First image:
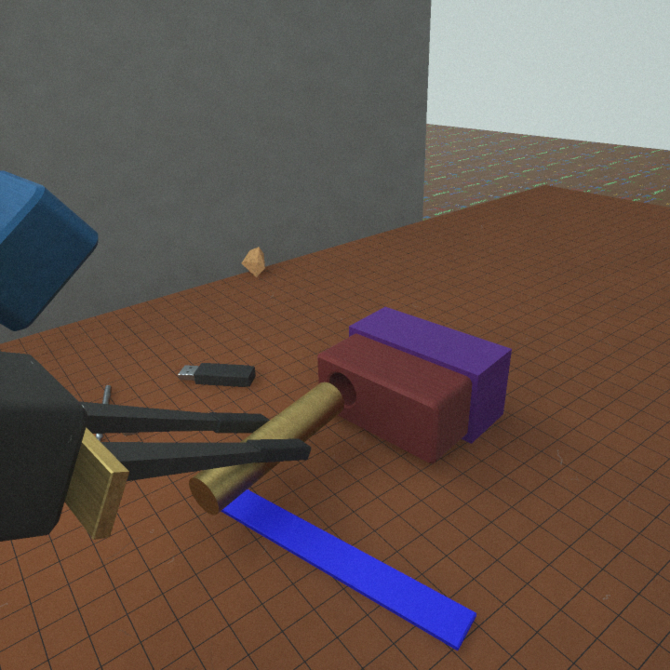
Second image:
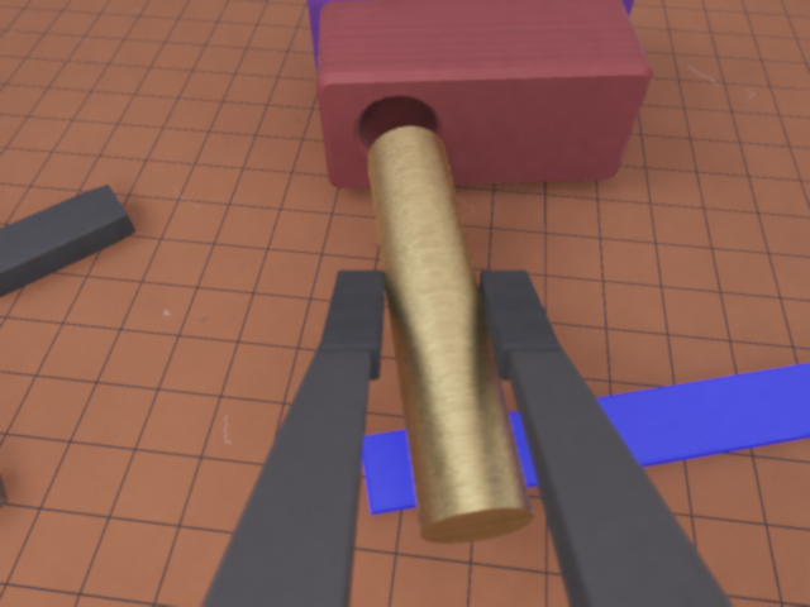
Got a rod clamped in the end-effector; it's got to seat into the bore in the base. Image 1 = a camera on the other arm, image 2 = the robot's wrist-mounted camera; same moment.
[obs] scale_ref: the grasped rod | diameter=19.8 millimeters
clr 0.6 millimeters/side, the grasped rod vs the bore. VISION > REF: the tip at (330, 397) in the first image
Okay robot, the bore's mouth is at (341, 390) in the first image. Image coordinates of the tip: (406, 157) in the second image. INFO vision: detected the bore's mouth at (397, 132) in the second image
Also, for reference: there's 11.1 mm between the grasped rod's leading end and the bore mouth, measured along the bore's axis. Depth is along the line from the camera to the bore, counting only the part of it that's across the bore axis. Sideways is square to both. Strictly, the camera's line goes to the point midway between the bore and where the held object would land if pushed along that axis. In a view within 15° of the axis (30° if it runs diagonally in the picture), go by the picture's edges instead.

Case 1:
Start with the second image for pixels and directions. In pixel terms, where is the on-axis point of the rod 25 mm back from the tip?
(421, 233)

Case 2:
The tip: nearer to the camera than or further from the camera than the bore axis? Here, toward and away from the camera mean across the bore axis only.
Nearer

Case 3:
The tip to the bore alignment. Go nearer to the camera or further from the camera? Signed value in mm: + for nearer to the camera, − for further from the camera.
-1

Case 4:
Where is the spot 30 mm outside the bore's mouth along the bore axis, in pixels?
(403, 216)

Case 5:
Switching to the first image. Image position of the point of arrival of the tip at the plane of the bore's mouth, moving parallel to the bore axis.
(343, 389)

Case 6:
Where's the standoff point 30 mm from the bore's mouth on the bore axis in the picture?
(303, 413)

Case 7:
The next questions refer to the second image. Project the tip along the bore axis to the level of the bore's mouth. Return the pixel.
(404, 128)

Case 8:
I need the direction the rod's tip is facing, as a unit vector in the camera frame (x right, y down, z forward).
[-0.13, -0.82, 0.56]

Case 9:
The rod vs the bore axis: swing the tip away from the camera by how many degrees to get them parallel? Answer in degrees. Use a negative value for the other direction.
1

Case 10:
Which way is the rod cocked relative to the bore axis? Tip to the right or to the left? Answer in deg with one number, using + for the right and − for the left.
-5

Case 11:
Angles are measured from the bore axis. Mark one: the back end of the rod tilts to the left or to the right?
right

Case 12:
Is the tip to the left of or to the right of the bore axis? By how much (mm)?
2 mm right
